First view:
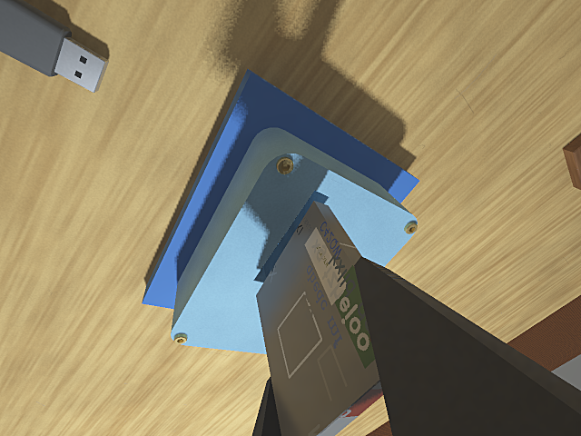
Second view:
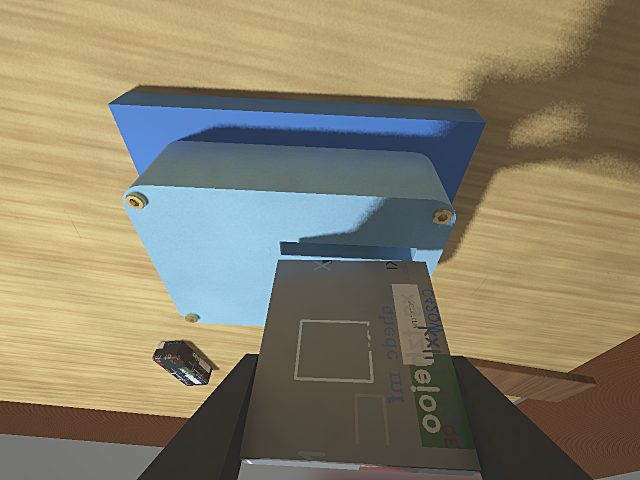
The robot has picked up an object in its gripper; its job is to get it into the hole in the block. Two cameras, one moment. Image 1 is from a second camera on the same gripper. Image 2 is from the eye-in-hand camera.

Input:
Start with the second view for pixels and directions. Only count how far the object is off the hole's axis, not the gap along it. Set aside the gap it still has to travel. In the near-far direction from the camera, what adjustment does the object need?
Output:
Move it farther from the camera.
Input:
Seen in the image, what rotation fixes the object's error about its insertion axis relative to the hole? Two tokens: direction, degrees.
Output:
clockwise 4
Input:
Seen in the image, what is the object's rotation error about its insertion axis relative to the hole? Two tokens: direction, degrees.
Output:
anticlockwise 4
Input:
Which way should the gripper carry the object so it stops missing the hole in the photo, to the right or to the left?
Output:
It should carry it to the left.
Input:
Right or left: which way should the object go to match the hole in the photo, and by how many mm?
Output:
Left, 0.6 mm
